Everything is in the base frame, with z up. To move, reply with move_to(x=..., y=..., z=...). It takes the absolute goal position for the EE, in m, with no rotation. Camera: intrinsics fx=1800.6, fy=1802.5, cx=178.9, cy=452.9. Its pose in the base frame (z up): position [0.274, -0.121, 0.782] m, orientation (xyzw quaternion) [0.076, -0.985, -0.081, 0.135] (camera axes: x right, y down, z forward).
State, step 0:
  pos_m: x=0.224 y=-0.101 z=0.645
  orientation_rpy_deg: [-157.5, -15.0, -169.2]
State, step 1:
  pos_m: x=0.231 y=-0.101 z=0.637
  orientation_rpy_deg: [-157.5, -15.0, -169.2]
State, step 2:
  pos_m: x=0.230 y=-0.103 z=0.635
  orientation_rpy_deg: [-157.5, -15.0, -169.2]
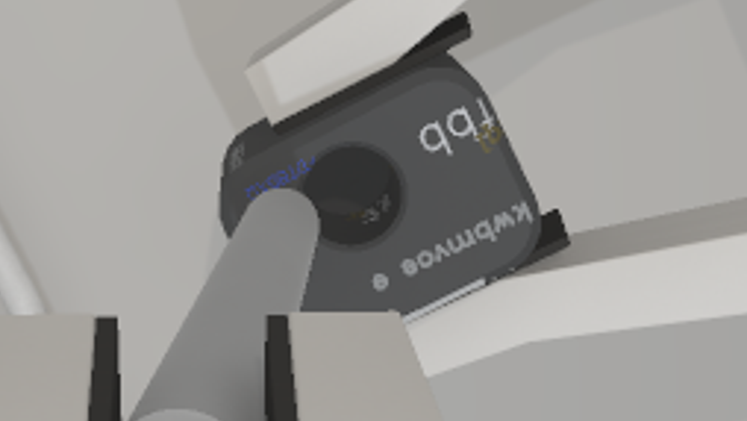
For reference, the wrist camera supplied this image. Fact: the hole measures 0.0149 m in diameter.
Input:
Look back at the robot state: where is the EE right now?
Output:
x=0.230 y=-0.103 z=0.635

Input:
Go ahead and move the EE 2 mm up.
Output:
move_to(x=0.230, y=-0.103, z=0.637)

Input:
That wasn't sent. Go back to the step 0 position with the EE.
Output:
move_to(x=0.224, y=-0.101, z=0.645)

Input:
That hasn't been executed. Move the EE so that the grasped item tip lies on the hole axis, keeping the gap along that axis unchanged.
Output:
move_to(x=0.221, y=-0.109, z=0.639)

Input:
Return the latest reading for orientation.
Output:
[-157.5, -15.0, -169.2]
